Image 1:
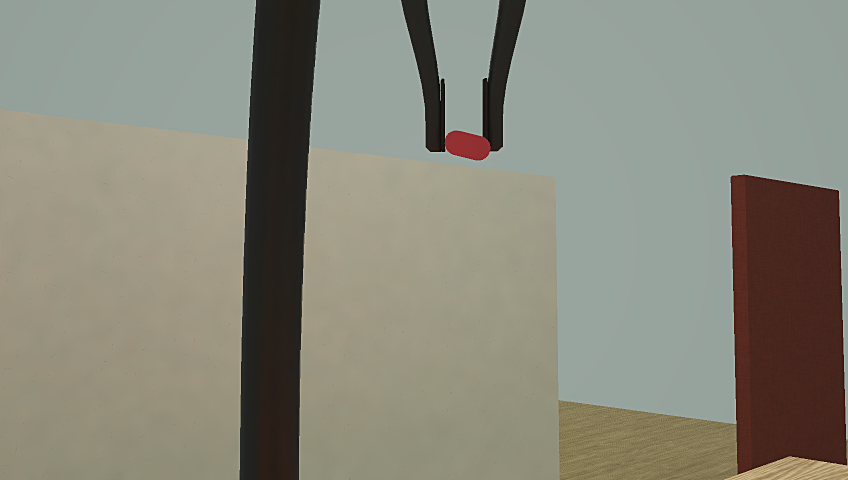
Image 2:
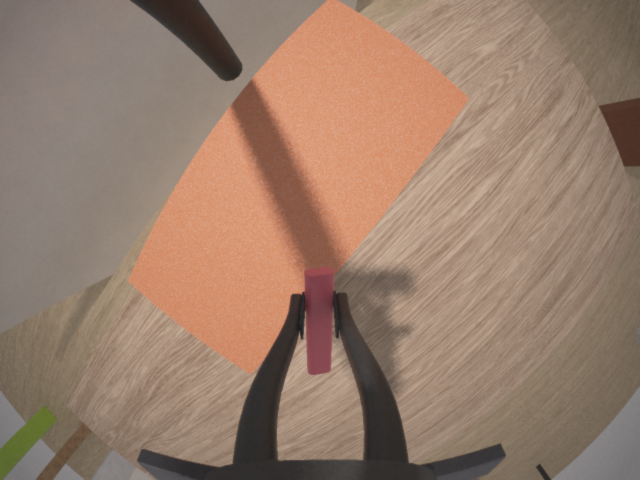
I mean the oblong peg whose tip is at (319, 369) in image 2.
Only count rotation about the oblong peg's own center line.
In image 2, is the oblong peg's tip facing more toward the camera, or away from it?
Away
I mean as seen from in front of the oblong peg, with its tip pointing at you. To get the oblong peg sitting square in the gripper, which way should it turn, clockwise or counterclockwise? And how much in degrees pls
Counterclockwise, 14°
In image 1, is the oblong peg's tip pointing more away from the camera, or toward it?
Toward
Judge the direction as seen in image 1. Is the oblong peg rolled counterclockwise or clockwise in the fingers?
Clockwise
